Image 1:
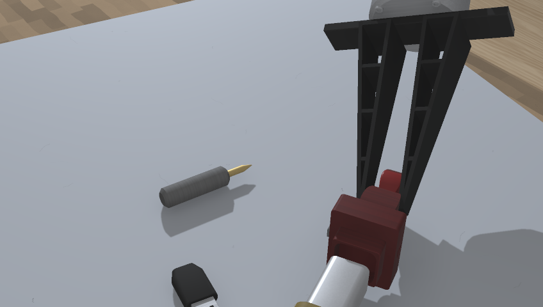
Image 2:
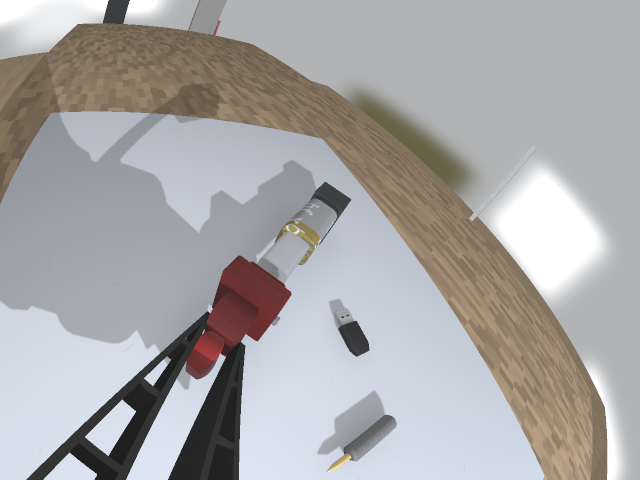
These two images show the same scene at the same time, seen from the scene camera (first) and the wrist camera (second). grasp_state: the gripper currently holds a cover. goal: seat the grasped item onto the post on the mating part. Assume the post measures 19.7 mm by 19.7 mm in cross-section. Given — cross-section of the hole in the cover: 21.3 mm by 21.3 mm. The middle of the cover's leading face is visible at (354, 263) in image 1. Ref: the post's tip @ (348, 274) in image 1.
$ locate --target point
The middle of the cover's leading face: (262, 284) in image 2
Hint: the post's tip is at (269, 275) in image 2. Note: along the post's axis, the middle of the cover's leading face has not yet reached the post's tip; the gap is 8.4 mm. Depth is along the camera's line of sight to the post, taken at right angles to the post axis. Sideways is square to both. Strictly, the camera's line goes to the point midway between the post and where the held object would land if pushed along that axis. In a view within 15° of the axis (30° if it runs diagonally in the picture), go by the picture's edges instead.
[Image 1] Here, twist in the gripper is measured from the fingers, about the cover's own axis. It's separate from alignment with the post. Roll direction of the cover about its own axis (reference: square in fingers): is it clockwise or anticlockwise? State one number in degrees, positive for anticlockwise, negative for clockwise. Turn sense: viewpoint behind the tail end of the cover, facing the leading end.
+19
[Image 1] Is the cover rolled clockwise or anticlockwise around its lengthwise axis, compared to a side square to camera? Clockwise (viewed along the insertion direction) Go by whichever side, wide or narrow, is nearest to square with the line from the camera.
clockwise
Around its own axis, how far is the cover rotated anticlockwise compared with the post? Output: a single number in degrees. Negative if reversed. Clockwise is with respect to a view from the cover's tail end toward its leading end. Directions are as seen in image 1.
0
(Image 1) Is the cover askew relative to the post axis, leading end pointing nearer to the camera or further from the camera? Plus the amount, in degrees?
0 degrees
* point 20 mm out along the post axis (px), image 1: (362, 247)
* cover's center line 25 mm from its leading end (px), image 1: (371, 231)
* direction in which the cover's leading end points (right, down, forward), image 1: [-0.42, 0.56, -0.72]
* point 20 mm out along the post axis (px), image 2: (252, 296)
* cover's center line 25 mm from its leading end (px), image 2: (239, 312)
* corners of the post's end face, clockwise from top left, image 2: (261, 255), (288, 275), (277, 292), (252, 274)
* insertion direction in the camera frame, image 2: [0.36, -0.50, 0.79]
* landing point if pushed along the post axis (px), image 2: (269, 275)
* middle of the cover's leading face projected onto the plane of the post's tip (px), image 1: (348, 275)
